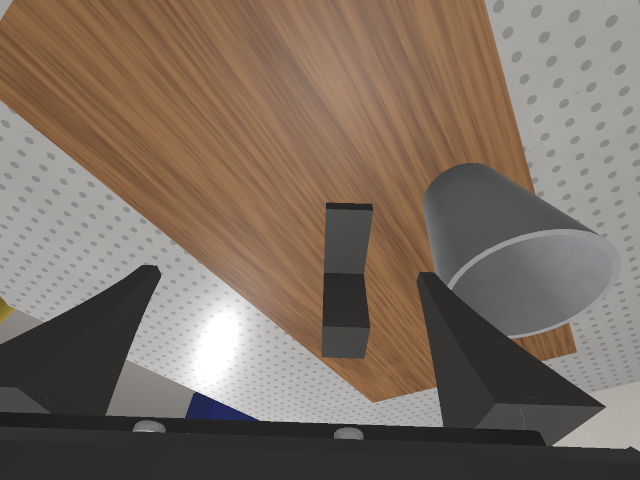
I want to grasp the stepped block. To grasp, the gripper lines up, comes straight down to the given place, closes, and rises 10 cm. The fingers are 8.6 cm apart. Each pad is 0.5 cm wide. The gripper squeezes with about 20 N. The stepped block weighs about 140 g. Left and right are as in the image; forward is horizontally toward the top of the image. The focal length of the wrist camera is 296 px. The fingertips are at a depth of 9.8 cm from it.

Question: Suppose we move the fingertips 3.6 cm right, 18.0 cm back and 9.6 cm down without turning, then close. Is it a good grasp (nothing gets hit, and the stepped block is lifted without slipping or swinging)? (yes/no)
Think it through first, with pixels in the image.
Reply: Open fingertips: (304, 335) and (393, 338)
Their height above the table: 4.9 cm
Way in: clear.
The fingers overlap it by 2.2 cm from their tips.
Width at the pads: 3.8 cm
Once gripped, the pads press on it head-on.
Weight: about 140 g
Center of mass: (343, 297), 3.4 cm horizontally from the middle of where it's gripped
The pads can hold that.
Answer: yes

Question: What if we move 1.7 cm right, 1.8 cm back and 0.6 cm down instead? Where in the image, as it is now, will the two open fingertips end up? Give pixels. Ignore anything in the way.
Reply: (225, 292) and (449, 298)

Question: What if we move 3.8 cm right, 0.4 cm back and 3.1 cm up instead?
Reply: (256, 366) and (593, 377)

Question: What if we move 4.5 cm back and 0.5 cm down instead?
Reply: (199, 336) and (395, 342)
